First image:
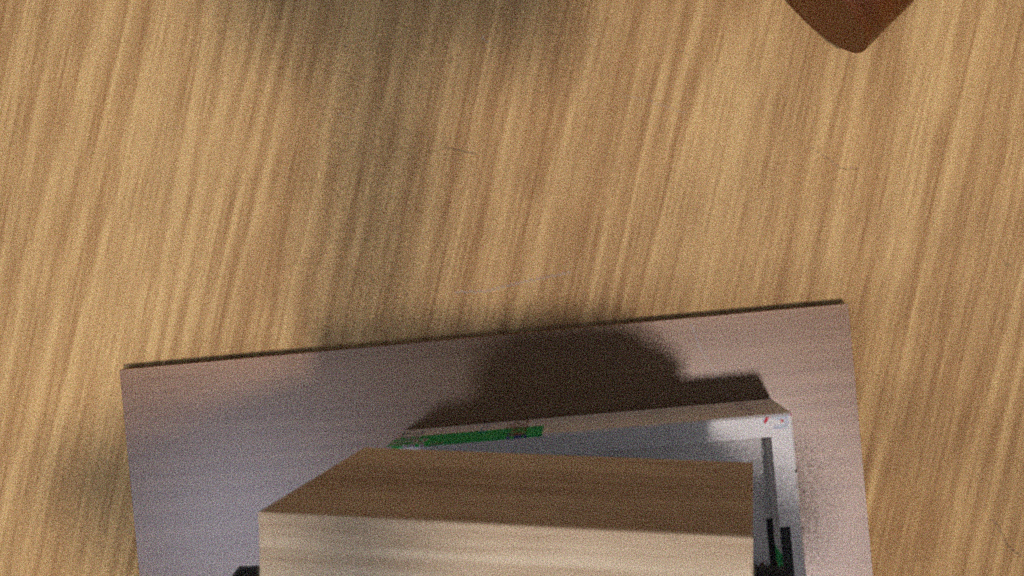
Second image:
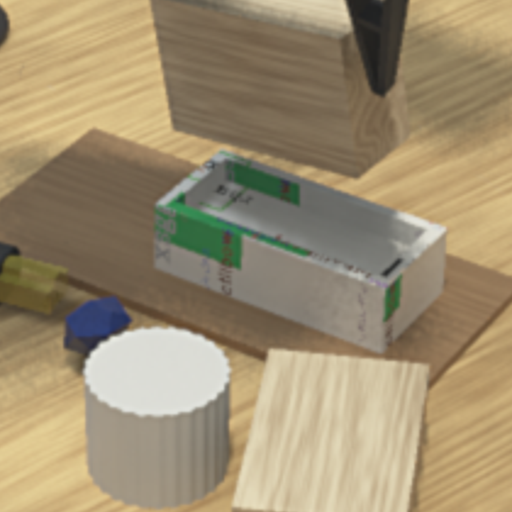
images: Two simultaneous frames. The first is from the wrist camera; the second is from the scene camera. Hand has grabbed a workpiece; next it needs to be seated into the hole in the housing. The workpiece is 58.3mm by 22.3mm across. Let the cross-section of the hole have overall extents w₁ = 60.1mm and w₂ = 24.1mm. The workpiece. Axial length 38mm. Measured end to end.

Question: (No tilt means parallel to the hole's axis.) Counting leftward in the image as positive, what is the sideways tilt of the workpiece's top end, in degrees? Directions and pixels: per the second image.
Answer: 9°

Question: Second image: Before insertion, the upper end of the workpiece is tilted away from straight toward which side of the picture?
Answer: Left

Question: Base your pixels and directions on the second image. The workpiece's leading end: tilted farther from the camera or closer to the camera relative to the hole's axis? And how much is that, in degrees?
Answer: 3° closer

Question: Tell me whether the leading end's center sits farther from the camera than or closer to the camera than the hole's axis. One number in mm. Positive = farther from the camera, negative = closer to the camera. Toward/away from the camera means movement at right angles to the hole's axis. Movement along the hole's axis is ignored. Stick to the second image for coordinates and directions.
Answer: 6.9

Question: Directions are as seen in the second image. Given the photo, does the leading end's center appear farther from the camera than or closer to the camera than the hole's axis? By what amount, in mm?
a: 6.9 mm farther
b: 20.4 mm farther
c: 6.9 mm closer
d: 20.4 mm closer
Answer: a

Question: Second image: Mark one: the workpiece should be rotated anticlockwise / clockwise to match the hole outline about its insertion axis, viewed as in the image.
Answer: anticlockwise

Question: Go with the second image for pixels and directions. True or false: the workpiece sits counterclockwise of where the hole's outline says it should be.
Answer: False.
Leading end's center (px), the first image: (552, 528)
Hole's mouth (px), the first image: (595, 524)
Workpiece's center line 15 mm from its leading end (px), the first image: (532, 559)
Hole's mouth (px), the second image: (300, 215)
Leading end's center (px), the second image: (289, 133)
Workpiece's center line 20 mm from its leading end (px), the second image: (279, 62)
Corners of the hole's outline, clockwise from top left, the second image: (174, 201), (225, 158), (427, 229), (379, 276)
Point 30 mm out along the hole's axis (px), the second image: (303, 113)
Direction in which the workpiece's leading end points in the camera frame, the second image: [0.15, 0.80, 0.58]
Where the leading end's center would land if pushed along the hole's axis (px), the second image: (287, 199)
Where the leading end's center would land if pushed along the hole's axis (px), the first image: (555, 501)
